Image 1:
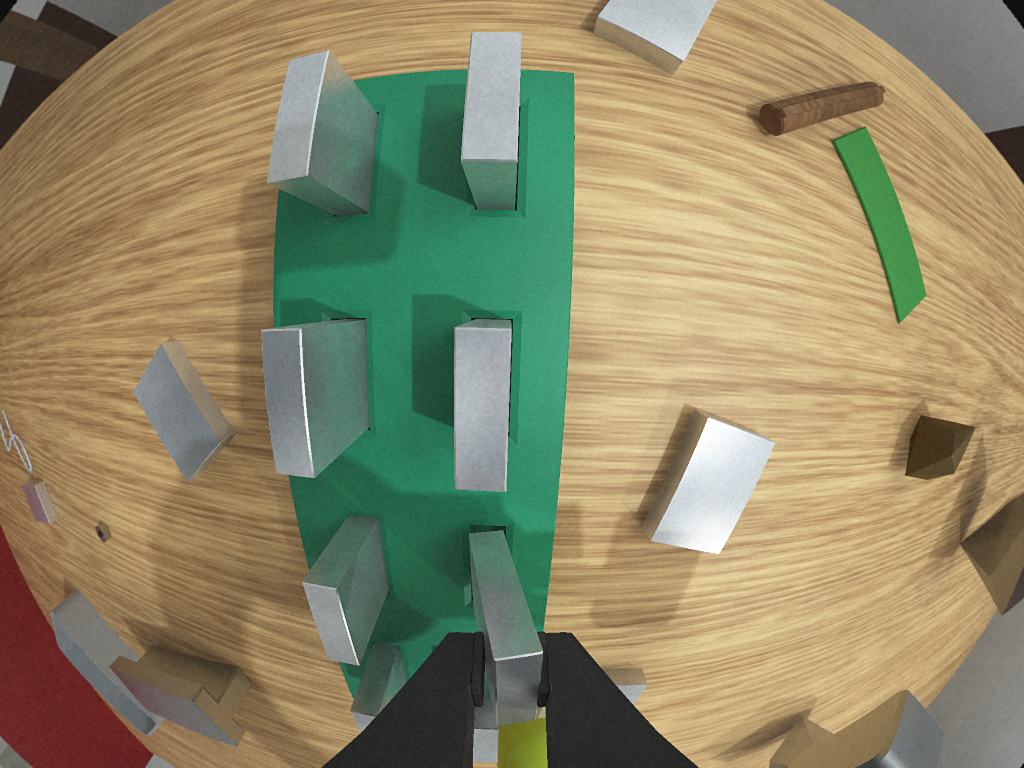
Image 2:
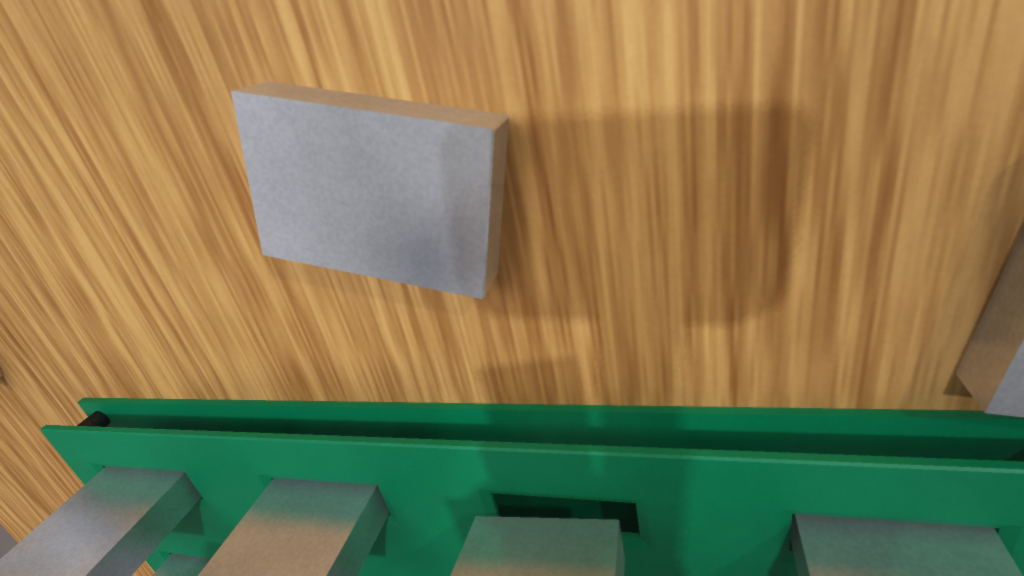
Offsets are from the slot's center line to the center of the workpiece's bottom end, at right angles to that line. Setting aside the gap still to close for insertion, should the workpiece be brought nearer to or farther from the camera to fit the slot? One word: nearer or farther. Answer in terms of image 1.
farther
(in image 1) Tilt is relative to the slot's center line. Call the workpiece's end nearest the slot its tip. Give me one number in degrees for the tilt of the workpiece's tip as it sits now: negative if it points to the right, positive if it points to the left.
+11°
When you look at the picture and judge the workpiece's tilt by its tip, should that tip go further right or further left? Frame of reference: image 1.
The tip should go further right.
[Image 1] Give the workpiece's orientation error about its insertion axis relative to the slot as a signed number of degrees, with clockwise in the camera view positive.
-2°
